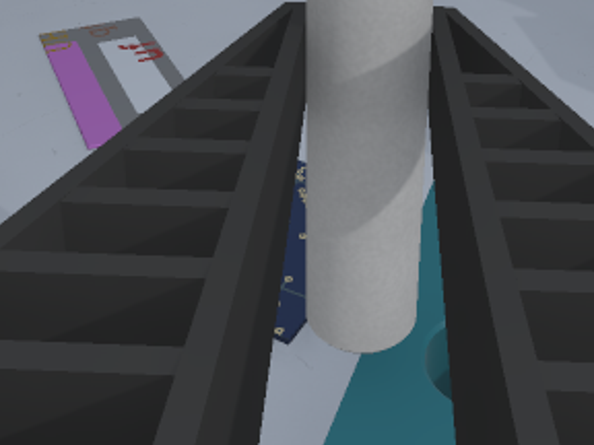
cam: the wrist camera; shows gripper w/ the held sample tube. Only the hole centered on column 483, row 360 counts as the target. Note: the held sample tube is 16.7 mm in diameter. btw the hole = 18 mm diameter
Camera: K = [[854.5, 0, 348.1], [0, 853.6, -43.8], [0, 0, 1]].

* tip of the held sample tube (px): (361, 315)
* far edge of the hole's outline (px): (482, 317)
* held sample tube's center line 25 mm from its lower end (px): (364, 174)
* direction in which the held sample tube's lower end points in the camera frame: [-0.02, 0.94, 0.33]
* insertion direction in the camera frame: [-0.02, 0.94, 0.33]
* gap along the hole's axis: 6.7 mm
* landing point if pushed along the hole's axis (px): (360, 350)
